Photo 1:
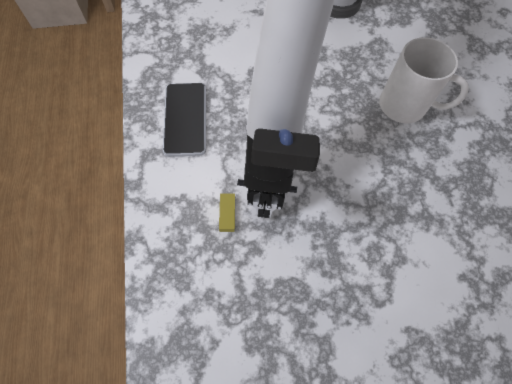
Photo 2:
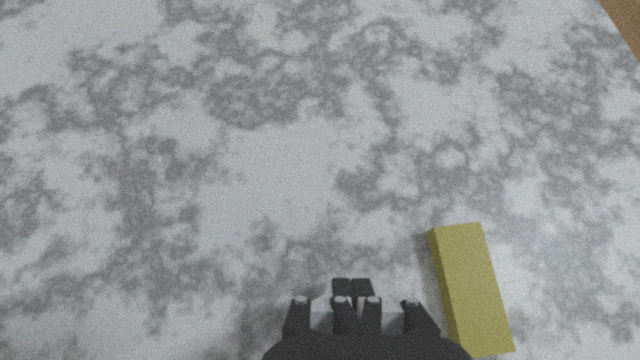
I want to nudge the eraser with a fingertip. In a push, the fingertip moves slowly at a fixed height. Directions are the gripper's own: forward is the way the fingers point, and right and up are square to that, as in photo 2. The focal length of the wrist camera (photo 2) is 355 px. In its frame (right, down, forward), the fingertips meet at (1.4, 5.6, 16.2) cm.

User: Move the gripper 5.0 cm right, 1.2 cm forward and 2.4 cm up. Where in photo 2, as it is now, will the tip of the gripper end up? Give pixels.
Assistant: (453, 245)

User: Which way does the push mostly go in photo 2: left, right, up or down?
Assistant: right

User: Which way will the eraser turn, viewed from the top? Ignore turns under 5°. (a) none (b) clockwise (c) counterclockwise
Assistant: b
